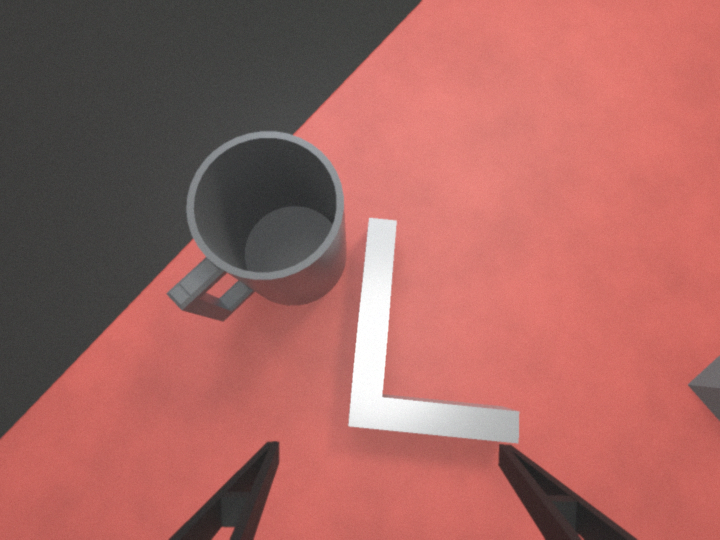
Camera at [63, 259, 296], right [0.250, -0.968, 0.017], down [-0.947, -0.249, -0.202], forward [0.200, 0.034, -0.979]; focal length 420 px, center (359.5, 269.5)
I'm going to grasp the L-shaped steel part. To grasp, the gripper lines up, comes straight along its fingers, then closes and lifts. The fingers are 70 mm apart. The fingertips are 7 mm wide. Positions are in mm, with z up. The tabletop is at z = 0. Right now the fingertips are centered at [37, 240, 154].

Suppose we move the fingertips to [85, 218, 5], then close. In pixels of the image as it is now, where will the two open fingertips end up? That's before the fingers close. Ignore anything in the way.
[366, 339] and [468, 340]

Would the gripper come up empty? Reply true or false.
true
